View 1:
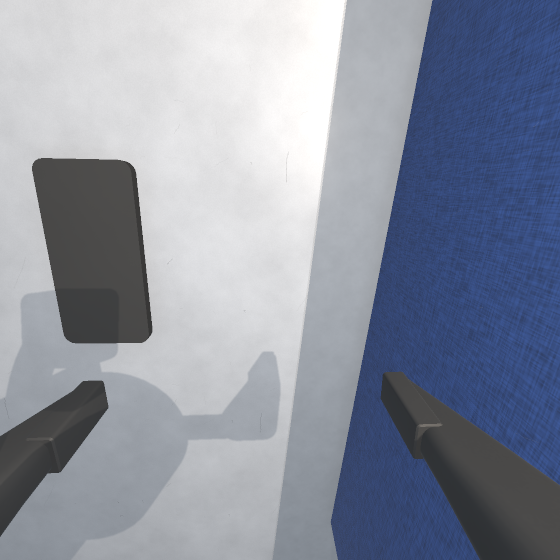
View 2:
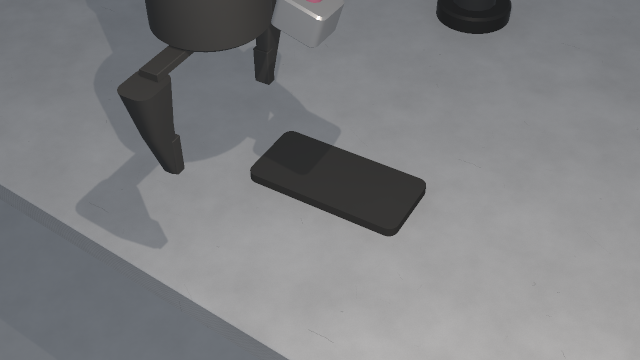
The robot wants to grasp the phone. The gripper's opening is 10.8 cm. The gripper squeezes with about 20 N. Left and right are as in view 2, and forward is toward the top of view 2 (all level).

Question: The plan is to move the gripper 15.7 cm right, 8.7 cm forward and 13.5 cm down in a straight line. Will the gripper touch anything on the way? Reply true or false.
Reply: false
